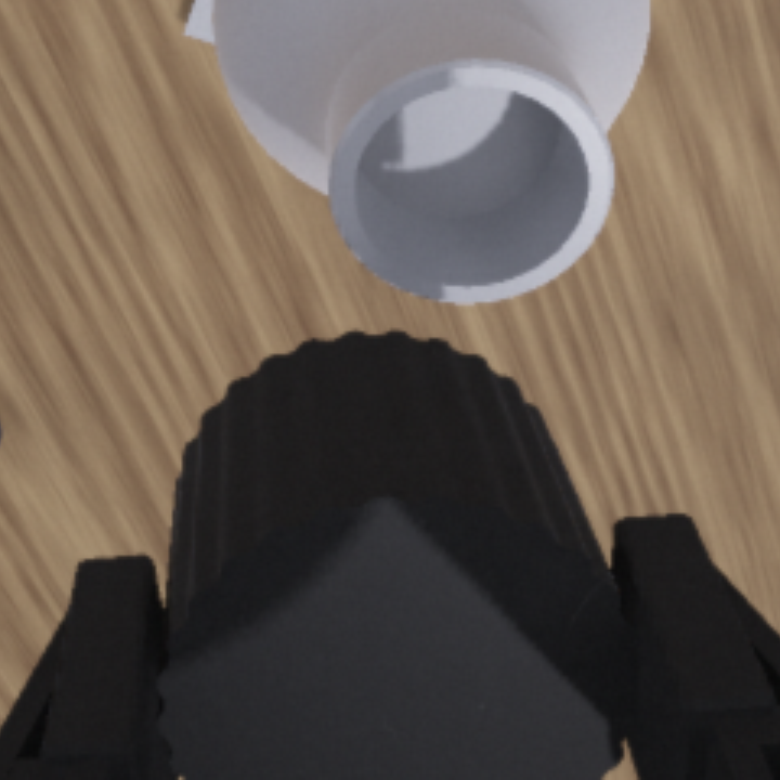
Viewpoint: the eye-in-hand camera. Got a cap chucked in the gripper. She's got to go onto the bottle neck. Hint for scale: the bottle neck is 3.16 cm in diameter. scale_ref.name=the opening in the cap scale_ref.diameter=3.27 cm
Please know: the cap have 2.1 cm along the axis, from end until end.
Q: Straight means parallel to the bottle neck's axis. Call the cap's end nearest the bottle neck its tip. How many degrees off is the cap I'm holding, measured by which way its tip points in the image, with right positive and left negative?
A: -5°
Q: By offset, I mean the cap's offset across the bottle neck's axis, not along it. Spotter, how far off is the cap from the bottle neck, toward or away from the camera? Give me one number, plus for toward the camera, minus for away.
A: -20 mm
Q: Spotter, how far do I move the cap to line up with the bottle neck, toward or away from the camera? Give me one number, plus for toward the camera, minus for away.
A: +20 mm
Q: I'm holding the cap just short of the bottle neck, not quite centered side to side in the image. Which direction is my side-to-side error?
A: Leftward.
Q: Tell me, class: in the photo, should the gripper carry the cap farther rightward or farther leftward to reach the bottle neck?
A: It should carry it farther rightward.
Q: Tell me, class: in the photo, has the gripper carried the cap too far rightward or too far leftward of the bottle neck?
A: It has carried it too far leftward.
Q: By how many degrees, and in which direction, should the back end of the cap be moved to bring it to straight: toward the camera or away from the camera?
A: 6°, away from the camera
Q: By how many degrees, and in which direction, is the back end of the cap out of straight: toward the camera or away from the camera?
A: 6°, toward the camera
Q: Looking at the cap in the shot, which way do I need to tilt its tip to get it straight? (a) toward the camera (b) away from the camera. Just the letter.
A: a
